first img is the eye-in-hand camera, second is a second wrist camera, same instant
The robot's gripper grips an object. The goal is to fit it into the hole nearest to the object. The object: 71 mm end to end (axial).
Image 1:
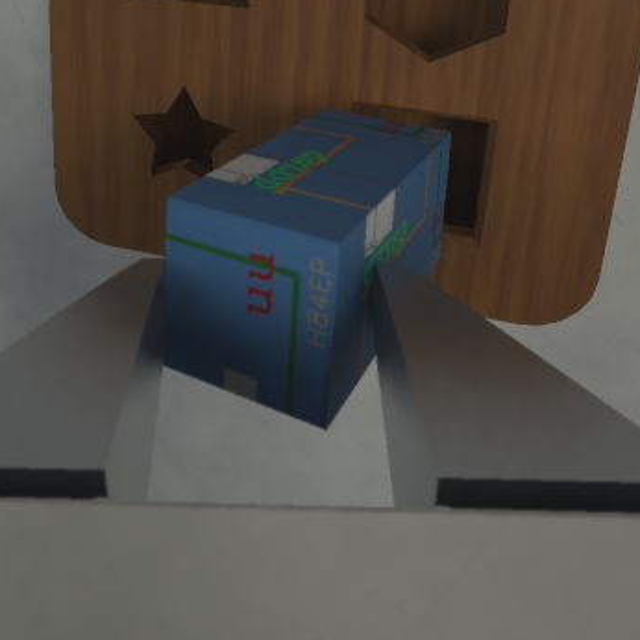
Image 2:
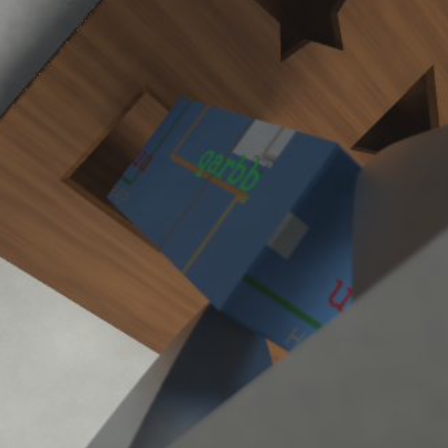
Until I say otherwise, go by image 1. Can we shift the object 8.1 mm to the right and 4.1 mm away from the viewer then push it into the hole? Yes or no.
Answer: No. Tilt the object's back end 14° to the right and 6° away from the viewer, pivoting on its tip. Twist it 2° clockwise, as seen from its back end. Then make that move, and guide it straight in.

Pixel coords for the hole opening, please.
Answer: x=416, y=174

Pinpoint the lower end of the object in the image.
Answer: x=381, y=181

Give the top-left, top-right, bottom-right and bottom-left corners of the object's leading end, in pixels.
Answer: x=328, y=110, x=449, y=133, x=438, y=255, x=320, y=224

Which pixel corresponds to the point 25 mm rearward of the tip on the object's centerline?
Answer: x=344, y=215

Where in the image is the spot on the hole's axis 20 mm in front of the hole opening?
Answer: x=412, y=212

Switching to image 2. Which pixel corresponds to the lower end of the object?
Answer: x=188, y=180

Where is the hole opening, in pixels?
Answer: x=153, y=174

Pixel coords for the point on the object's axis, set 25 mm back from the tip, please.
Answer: x=226, y=204

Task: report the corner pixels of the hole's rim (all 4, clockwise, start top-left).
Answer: x=146, y=93, x=232, y=169, x=159, y=245, x=68, y=179

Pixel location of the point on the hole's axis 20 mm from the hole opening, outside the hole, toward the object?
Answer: x=157, y=199

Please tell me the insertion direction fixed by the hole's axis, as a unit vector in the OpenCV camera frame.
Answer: [-0.26, -0.43, 0.87]

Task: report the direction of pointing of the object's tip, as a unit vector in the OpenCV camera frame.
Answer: [-0.50, -0.30, 0.81]

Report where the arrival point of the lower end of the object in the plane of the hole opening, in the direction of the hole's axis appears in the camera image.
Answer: x=182, y=163

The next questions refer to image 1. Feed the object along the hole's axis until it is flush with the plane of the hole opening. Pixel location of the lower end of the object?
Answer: x=386, y=155

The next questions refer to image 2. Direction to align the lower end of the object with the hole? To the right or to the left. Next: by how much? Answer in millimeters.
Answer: 9.0 mm left

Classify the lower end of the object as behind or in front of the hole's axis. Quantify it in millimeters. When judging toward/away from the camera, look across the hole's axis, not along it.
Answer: 1.2 mm in front
